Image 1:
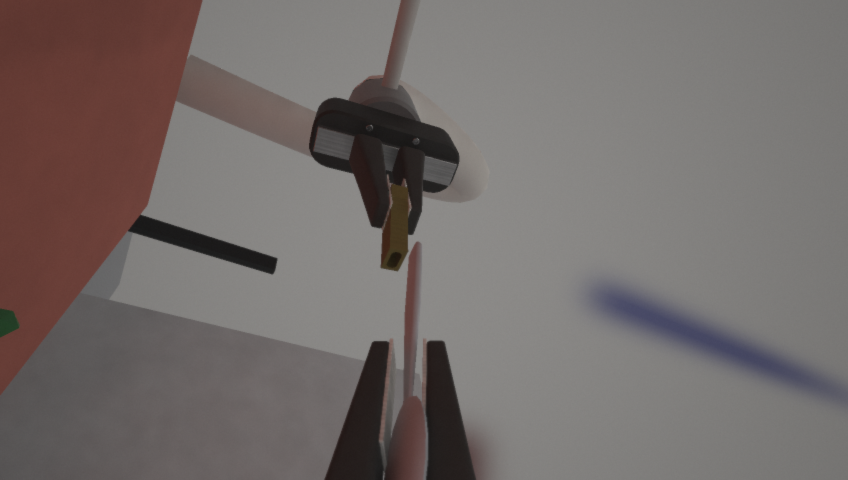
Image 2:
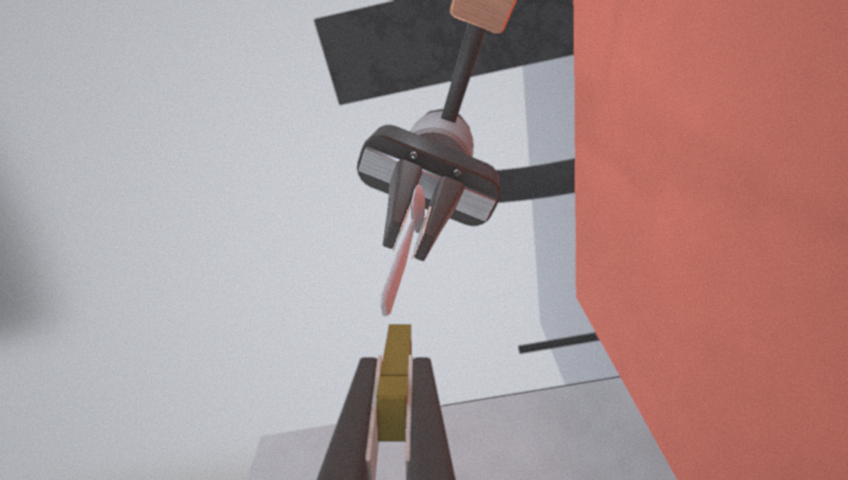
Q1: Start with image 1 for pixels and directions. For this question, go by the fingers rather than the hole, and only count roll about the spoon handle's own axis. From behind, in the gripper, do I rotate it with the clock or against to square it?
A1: against
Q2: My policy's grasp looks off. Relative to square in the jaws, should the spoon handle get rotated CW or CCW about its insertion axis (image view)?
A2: CCW
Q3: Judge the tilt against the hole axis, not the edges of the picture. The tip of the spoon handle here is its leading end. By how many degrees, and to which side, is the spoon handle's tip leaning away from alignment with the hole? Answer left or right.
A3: 3 degrees, right
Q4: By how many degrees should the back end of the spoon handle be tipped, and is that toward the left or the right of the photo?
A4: 3°, toward the right.
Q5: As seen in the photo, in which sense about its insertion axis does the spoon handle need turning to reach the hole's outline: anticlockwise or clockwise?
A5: anticlockwise
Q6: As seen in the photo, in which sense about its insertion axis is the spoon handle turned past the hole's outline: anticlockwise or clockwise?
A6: clockwise
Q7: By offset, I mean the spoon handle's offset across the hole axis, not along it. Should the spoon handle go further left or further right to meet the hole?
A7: left
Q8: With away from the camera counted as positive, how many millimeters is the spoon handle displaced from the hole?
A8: -11.3 mm
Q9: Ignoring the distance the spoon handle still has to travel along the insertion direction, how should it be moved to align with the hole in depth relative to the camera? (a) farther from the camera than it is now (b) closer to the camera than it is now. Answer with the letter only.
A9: a
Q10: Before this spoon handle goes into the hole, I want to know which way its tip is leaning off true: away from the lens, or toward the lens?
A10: Away from the lens
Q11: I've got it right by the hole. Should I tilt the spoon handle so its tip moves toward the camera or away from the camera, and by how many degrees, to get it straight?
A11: Tip toward the camera, 14°
